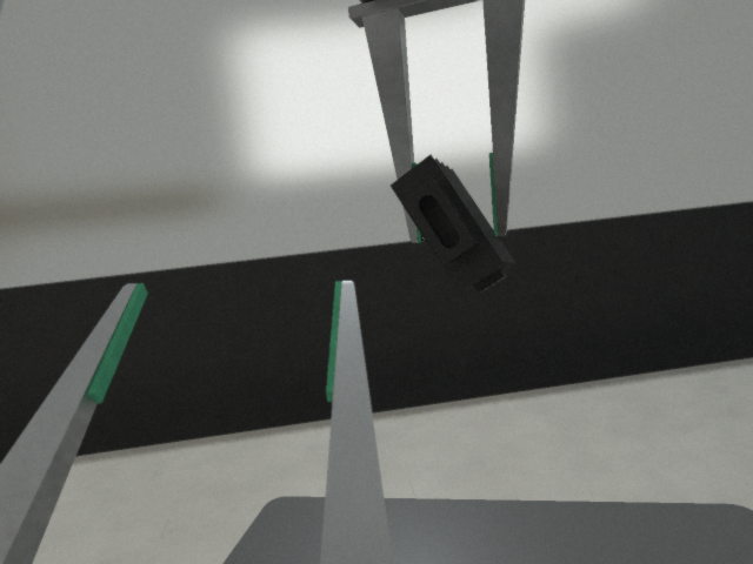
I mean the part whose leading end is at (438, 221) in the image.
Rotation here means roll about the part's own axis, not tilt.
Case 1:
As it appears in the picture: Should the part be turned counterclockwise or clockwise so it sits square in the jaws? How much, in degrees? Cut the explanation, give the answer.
clockwise, 30°
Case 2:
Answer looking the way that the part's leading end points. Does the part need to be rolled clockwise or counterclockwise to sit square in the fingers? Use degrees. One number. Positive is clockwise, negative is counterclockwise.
-30
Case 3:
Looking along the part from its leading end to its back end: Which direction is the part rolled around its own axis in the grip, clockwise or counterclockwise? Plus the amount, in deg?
counterclockwise, 30°
